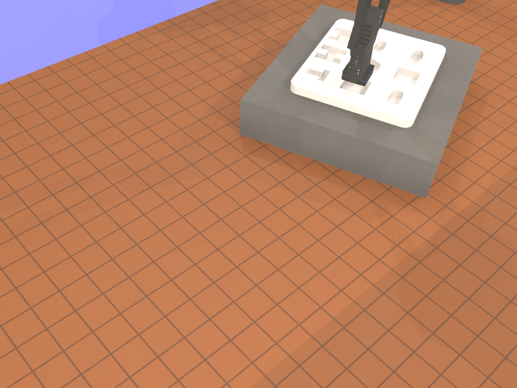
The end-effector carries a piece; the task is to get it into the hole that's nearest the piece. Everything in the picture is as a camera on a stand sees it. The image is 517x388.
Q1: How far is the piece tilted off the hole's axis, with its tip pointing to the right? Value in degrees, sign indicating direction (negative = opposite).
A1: 0.0
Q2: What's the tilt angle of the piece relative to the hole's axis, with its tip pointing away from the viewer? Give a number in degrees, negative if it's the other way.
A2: 0.0
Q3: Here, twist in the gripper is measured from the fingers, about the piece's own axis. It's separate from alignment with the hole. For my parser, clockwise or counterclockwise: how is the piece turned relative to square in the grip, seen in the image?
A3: counterclockwise
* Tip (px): (357, 76)
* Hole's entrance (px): (355, 85)
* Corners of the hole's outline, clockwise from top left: (347, 75), (371, 82), (363, 95), (339, 87)
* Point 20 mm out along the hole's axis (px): (358, 69)
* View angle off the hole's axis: 55.9°
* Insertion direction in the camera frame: [-0.05, 0.70, 0.71]
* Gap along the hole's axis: 10.2 mm
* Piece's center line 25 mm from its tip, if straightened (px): (361, 56)
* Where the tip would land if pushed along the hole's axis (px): (355, 84)
